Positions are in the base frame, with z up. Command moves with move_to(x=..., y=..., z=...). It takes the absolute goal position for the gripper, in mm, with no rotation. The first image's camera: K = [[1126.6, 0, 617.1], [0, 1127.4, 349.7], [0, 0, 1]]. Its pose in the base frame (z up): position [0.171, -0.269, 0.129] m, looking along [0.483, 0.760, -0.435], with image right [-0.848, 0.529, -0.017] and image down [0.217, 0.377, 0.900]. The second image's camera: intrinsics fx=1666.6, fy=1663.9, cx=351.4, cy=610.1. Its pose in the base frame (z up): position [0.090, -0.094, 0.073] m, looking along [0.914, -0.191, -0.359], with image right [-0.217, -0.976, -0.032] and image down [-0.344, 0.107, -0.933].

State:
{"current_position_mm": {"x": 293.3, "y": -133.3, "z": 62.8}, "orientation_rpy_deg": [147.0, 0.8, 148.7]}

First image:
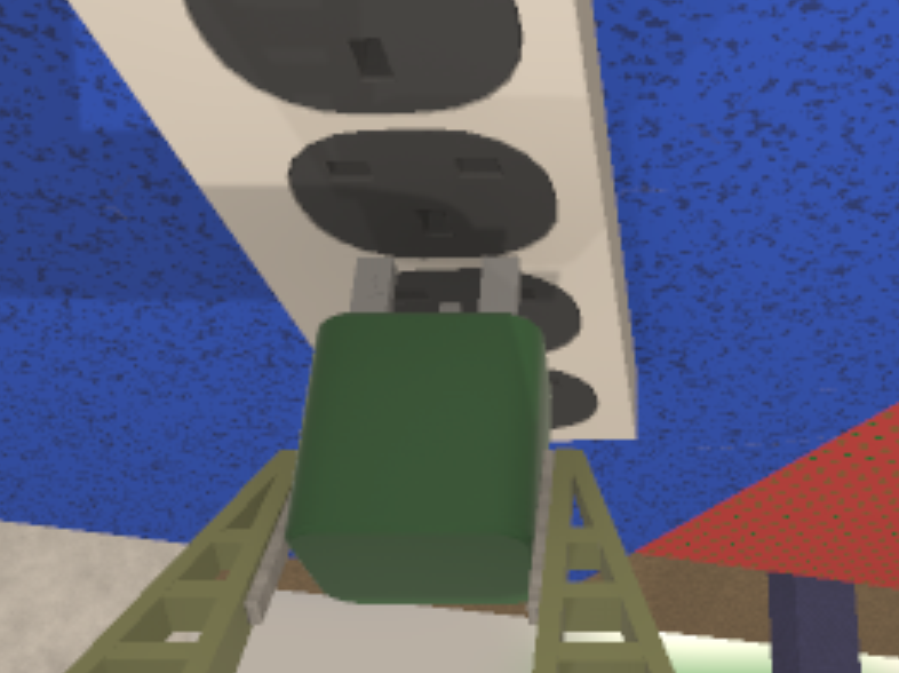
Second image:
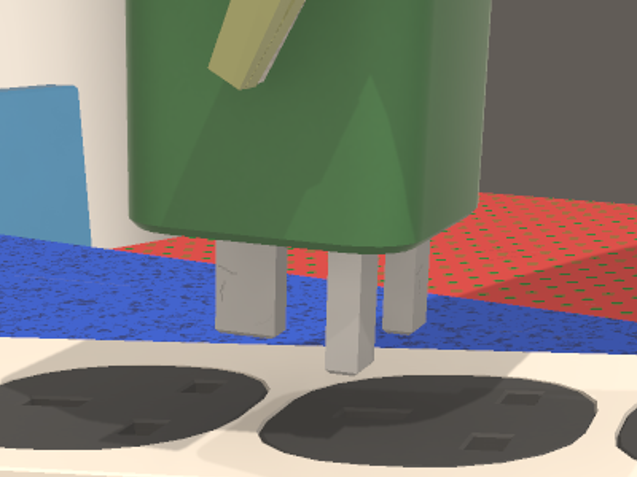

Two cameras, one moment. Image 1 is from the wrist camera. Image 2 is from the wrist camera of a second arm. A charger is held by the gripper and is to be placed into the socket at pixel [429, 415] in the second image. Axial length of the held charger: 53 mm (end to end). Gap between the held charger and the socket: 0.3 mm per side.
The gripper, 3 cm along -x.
move_to(x=263.3, y=-133.3, z=62.8)
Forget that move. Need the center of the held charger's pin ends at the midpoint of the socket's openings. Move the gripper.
move_to(x=287.4, y=-147.7, z=53.2)
